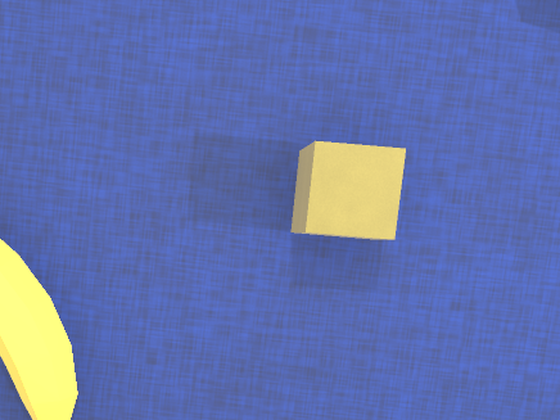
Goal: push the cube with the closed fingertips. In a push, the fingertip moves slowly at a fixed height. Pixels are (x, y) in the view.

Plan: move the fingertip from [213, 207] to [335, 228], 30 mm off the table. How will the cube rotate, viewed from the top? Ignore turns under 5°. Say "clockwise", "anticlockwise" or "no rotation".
anticlockwise
